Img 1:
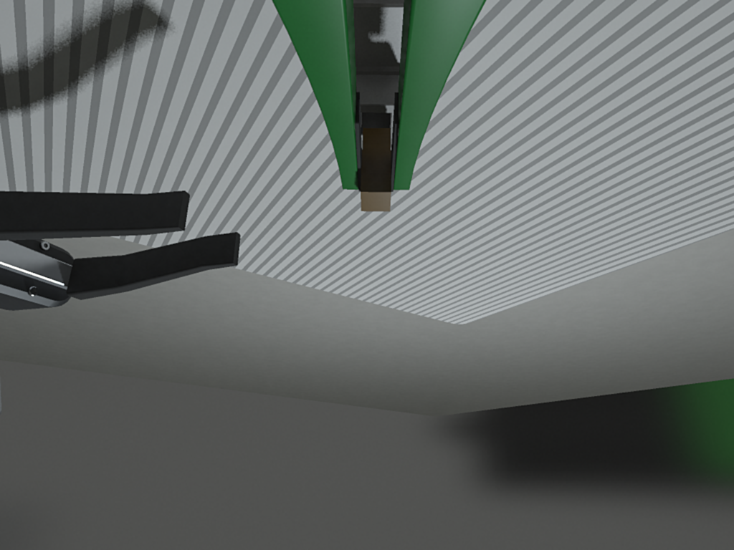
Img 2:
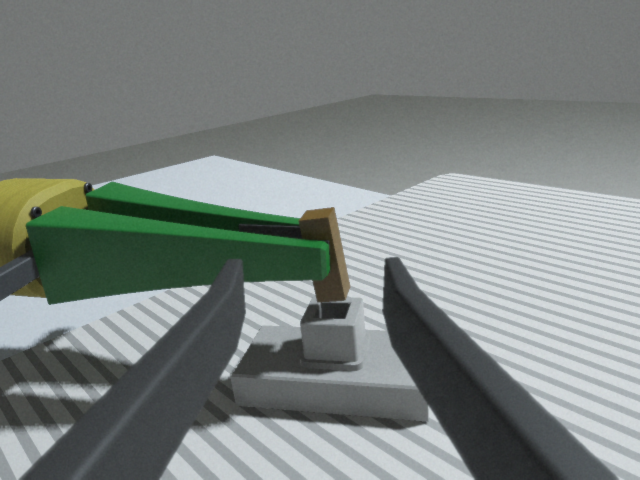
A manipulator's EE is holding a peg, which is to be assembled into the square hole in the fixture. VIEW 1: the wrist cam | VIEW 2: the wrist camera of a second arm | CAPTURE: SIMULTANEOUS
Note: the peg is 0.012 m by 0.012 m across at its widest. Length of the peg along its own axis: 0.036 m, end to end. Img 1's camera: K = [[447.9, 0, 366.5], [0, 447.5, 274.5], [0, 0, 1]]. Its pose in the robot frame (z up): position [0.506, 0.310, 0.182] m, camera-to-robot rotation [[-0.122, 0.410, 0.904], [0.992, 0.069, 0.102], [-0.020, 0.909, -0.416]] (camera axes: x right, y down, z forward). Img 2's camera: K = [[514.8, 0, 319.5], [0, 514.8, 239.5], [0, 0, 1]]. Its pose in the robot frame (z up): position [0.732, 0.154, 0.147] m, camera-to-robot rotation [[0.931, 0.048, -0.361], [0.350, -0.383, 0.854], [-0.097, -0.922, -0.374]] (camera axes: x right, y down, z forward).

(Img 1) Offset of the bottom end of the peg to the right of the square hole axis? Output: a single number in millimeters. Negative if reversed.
1

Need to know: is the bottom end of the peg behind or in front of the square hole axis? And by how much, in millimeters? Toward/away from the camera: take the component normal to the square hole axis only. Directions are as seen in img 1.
behind, 1 mm

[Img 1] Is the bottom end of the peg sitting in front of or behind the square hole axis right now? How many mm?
behind, 1 mm

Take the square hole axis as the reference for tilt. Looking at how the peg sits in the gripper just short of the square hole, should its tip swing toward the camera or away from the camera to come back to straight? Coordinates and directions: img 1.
Its tip should swing 6° toward the camera.

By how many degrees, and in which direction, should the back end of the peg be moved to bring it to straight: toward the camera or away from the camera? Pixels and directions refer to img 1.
6°, away from the camera

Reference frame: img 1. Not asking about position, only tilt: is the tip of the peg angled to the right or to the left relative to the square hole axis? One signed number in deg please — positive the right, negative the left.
0

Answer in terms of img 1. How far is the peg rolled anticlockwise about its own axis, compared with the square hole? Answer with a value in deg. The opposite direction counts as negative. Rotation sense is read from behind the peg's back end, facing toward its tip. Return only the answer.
0
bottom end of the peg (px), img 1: (376, 138)
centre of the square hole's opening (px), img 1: (375, 124)
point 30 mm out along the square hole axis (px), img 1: (374, 179)
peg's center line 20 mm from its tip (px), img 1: (376, 172)
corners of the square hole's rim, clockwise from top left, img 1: (360, 113), (391, 113), (389, 134), (361, 134)
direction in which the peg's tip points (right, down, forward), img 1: [0.02, -0.86, 0.51]
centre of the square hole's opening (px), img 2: (332, 309)
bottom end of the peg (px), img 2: (334, 294)
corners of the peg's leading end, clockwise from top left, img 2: (323, 288), (350, 286), (345, 300), (317, 302)
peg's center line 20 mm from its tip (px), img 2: (324, 250)
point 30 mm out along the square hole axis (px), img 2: (325, 244)
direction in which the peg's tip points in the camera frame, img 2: [0.20, 0.92, 0.35]
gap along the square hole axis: 7 mm
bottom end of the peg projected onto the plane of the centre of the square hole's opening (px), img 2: (335, 309)
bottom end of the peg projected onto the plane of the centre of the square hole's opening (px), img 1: (376, 126)

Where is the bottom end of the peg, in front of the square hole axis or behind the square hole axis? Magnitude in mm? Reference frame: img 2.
0 mm

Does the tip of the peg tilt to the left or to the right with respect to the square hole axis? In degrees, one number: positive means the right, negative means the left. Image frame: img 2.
6
